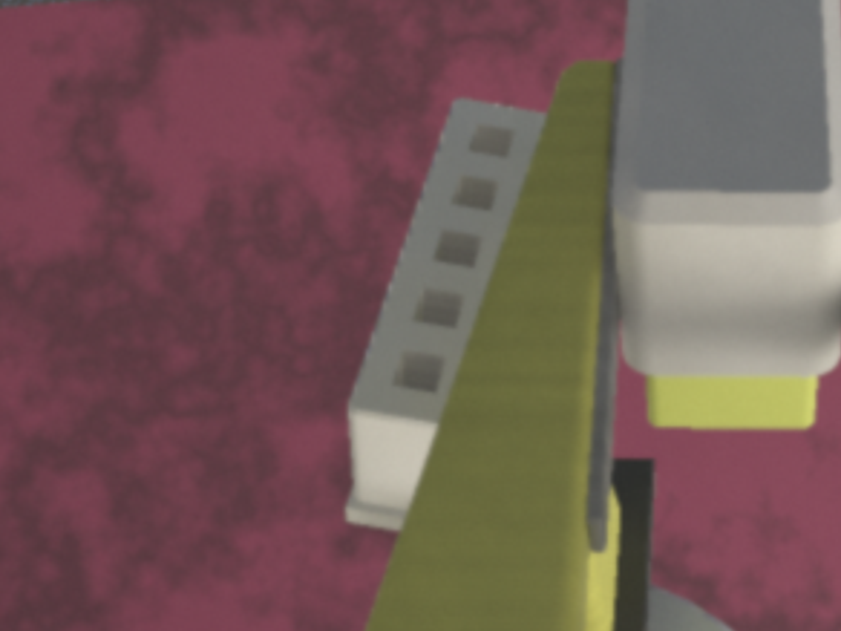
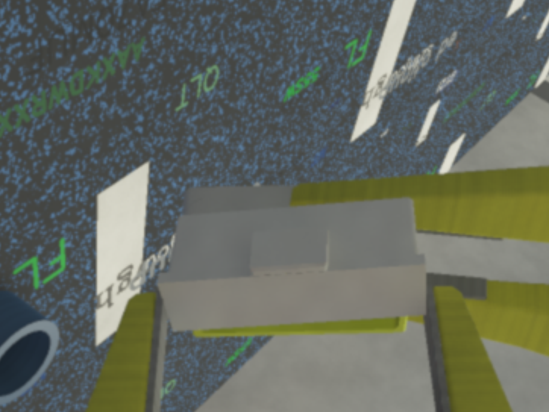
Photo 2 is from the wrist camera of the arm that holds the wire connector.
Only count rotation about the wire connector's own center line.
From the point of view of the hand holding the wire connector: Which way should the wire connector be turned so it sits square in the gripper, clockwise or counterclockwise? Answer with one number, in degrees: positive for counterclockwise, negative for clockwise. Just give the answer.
-6.2

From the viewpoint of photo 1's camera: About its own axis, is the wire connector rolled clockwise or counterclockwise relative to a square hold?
Clockwise

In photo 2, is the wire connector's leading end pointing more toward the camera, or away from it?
Away

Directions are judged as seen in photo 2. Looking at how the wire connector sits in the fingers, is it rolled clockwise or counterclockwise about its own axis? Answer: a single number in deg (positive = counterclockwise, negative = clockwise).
6.2
